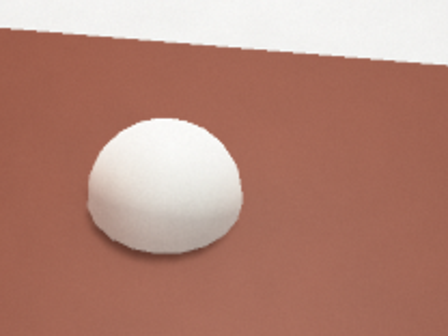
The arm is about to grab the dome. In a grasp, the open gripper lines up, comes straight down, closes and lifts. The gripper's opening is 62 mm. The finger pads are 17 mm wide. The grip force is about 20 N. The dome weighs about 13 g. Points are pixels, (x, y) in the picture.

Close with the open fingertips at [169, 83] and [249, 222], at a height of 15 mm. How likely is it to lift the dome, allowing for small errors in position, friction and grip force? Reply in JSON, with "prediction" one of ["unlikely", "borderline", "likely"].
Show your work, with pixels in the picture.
Way in: clear.
The fingers overlap it by 7 mm from their tips.
They meet a corner or a slope.
That's too steep for friction to hold.
Answer: {"prediction": "unlikely"}
